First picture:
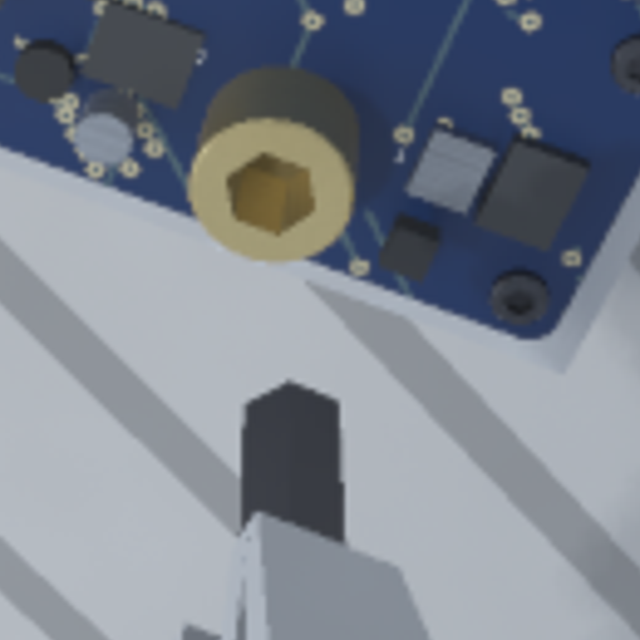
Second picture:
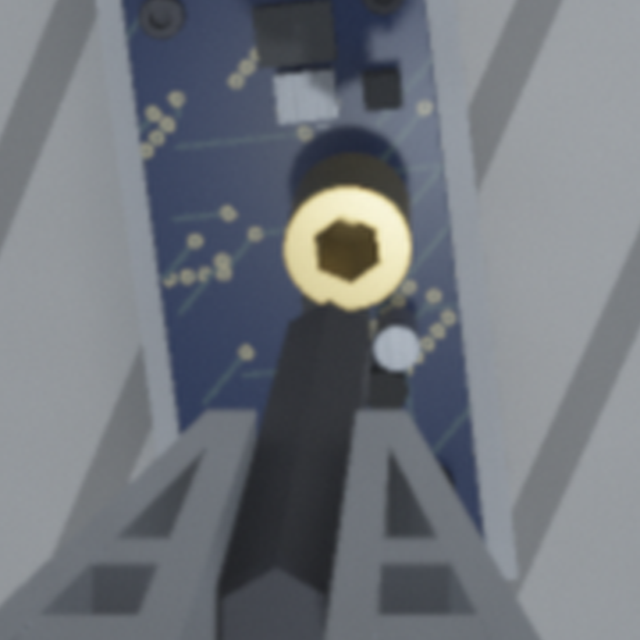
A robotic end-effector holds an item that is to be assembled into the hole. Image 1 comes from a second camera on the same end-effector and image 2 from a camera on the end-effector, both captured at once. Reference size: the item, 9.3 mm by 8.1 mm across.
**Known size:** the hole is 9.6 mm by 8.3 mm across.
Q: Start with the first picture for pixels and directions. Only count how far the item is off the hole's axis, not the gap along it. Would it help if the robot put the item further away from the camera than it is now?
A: No
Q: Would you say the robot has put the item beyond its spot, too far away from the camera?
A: Yes
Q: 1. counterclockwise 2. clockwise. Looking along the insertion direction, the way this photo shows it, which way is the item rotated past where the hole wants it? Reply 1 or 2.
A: 2
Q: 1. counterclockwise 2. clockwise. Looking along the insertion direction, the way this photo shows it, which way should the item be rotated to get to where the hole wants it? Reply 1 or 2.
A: 1
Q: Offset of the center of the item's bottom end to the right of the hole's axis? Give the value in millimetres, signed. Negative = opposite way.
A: 5
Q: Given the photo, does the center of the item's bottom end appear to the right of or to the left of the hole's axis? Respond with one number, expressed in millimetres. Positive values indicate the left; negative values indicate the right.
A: -5
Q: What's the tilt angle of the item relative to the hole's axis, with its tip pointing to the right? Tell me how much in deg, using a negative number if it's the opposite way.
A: -5
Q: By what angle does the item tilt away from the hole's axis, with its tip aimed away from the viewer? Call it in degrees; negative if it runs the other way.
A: -1
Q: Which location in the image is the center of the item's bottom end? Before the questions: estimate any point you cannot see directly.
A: (292, 420)
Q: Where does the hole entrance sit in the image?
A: (270, 194)
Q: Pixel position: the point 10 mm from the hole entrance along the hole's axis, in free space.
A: (261, 246)
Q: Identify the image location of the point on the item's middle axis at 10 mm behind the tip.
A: (293, 496)
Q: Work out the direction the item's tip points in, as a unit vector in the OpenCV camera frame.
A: [0.03, -0.51, 0.86]
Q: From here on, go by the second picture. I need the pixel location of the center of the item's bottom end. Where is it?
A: (329, 342)
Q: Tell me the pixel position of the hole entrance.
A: (347, 249)
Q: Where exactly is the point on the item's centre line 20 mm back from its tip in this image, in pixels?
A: (311, 440)
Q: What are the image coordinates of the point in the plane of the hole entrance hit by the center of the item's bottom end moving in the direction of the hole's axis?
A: (346, 206)
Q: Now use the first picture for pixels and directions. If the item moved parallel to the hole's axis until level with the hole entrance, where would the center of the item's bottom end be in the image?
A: (321, 217)
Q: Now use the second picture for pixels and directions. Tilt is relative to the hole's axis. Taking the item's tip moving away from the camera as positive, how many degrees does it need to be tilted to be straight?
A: -5°
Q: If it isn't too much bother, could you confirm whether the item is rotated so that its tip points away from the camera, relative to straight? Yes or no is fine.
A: Yes
